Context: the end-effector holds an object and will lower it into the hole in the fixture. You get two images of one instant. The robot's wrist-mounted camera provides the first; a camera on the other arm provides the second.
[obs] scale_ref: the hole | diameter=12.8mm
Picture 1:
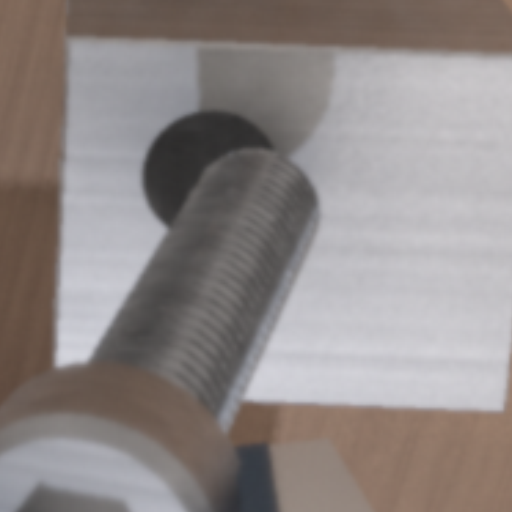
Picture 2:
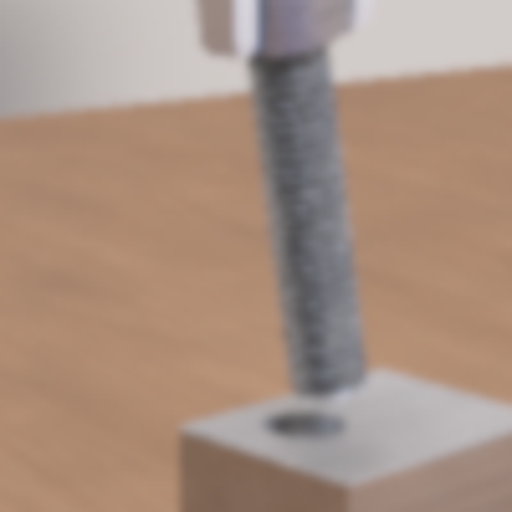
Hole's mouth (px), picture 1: (210, 176)
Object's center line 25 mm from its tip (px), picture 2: (310, 231)
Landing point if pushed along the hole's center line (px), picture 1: (252, 189)
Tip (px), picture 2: (329, 383)
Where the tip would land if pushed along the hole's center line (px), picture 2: (328, 420)
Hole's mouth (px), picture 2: (305, 424)
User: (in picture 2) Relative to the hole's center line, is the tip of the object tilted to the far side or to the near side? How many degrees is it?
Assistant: Far side, 13°
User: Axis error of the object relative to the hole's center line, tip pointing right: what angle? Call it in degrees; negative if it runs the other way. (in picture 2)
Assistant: 7
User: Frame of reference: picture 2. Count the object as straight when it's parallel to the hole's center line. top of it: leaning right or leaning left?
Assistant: left
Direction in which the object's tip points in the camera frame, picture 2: [0.13, 0.83, 0.54]
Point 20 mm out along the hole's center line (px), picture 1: (223, 244)
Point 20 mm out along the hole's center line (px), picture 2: (306, 294)
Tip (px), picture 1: (257, 208)
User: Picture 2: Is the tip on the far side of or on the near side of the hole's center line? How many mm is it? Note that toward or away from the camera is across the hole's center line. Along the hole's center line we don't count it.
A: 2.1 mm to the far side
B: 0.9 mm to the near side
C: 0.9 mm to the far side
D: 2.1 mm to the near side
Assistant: A
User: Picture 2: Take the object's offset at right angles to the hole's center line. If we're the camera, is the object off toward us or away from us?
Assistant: away from us
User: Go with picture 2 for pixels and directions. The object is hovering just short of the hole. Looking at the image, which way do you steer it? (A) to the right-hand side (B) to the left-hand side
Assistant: B
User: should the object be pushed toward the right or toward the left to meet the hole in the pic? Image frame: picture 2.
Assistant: toward the left
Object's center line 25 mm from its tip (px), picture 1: (201, 314)
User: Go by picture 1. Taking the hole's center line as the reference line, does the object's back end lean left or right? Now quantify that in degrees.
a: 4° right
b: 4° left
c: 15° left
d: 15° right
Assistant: c
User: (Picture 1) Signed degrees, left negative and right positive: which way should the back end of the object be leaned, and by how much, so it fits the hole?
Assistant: +15°
